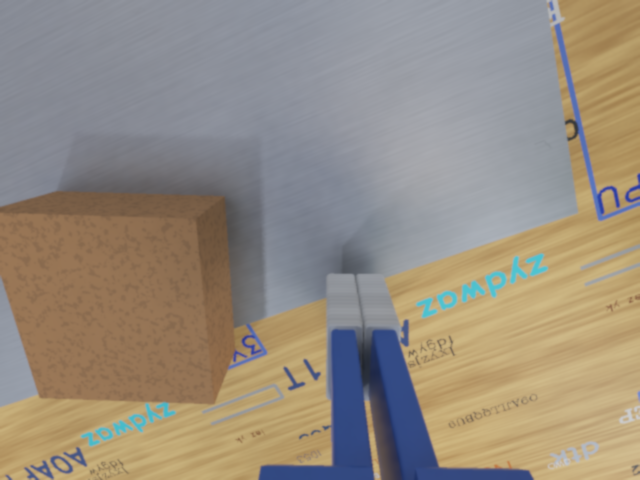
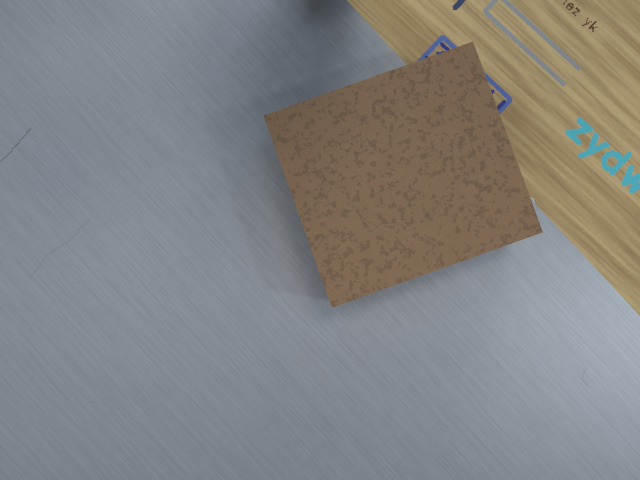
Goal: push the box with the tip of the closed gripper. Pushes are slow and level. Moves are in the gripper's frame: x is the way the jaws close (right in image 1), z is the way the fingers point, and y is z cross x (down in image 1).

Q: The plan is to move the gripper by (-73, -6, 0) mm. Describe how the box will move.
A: It slides along with almost no turn.

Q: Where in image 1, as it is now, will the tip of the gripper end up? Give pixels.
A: (155, 290)
